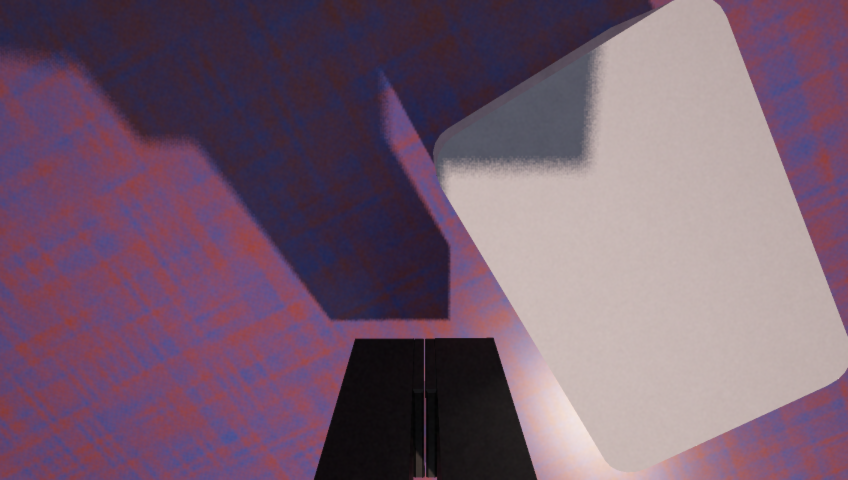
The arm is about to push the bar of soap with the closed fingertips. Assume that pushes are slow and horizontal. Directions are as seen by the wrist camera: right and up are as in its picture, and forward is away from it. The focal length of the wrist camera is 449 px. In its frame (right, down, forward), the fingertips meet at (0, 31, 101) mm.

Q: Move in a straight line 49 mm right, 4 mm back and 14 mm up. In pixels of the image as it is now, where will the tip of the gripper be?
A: (650, 317)

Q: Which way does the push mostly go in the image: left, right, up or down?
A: right

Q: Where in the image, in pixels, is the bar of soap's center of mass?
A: (628, 250)

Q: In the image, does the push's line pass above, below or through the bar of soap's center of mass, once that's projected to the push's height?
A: Below it

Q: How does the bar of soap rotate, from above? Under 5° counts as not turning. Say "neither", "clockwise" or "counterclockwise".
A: counterclockwise
